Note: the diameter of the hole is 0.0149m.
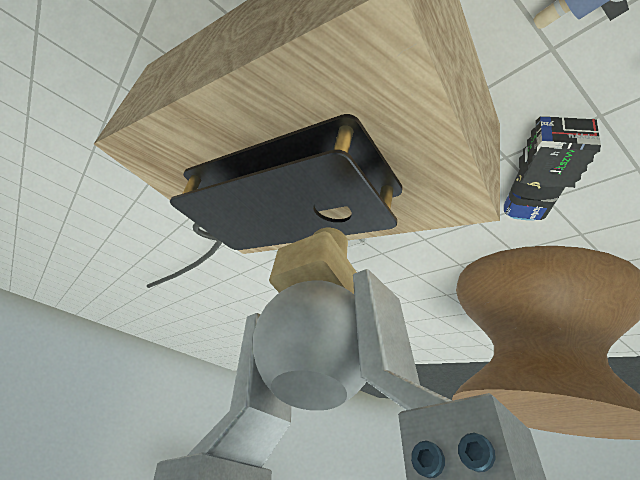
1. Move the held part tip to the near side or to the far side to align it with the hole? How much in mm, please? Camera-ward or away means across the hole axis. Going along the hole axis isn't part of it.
3.8 mm to the far side
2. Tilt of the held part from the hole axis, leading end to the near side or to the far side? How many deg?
21° to the far side
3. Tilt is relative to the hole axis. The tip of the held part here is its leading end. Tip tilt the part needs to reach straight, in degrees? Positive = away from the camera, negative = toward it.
-21°
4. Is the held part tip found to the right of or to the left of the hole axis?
right
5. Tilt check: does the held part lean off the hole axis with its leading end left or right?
left
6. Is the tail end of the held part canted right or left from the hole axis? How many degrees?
4° right
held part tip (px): [329, 241]
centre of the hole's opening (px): [332, 211]
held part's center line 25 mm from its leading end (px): [322, 294]
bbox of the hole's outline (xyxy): [313, 199, 351, 222]
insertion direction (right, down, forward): [0.22, -0.85, 0.48]
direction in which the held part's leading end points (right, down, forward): [0.11, -0.64, 0.76]
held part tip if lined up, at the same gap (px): [323, 245]
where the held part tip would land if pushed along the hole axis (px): [337, 207]
